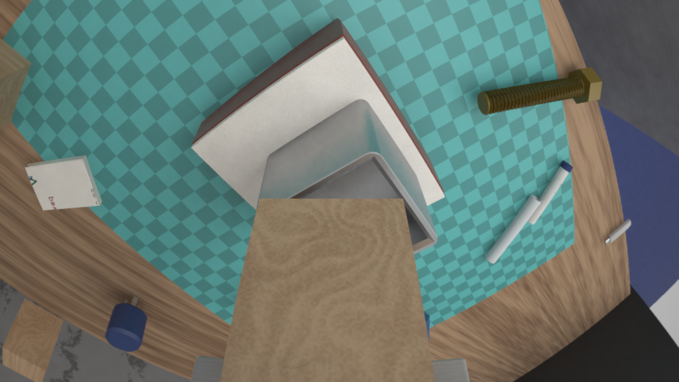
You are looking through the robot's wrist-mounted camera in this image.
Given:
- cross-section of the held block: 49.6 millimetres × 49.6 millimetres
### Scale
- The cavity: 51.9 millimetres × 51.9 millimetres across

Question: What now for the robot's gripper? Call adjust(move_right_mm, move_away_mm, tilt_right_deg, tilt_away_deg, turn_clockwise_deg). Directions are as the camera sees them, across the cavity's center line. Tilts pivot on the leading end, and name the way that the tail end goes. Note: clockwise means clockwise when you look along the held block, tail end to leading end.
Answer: adjust(7.7, 6.0, 2, -1, -34)
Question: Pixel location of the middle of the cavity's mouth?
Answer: [350, 233]
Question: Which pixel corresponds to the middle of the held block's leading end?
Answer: [332, 246]
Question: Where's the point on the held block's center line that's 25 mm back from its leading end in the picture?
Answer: [331, 300]
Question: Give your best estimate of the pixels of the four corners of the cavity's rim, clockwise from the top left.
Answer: [264, 222], [372, 162], [429, 241], [334, 283]
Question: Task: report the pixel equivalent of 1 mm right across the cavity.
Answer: 2.3
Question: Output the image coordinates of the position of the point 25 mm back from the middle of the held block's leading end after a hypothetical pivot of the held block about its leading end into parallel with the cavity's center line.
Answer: [333, 299]
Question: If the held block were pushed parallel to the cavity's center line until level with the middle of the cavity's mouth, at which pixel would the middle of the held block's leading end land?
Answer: [331, 224]
